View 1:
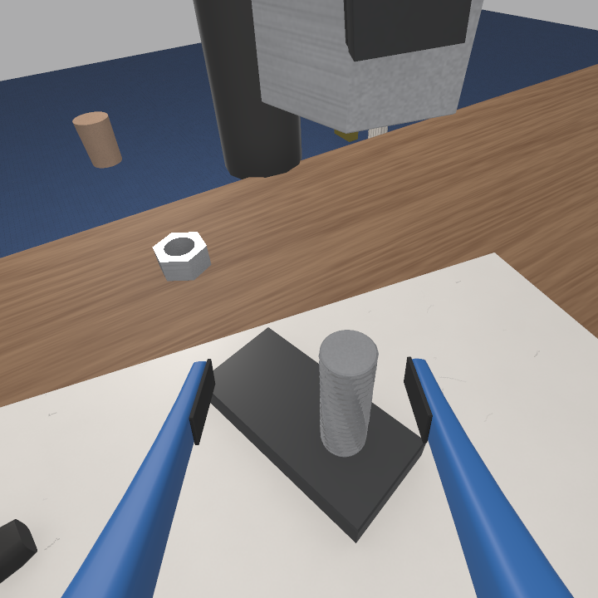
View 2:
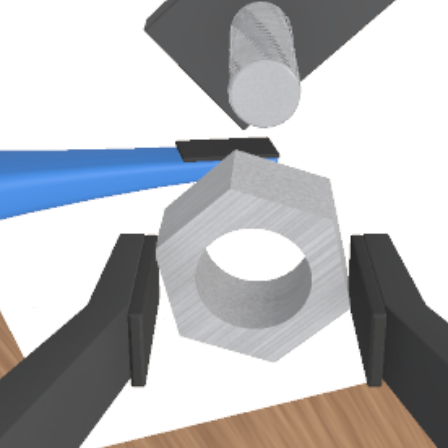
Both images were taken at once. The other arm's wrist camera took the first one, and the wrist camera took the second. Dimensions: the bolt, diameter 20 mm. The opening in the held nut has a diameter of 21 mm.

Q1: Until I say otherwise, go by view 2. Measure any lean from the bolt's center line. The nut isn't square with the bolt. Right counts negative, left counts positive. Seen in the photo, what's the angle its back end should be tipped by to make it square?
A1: -3°

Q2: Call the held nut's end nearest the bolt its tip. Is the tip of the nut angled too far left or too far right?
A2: Too far right

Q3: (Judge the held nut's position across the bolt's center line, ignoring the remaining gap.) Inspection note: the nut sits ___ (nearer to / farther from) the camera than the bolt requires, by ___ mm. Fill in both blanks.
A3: Nearer to, 1.6 mm

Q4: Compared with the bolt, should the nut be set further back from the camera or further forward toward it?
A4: Further back

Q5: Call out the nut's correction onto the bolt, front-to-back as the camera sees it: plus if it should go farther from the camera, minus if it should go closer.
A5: +1.6 mm

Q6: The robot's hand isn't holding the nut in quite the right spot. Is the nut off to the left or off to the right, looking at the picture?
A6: It's off to the left.

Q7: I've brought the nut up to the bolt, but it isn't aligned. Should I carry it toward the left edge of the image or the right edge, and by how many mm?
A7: The right edge, 3.5 mm

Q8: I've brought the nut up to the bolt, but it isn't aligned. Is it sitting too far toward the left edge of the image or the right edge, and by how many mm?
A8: The left edge, 3.5 mm
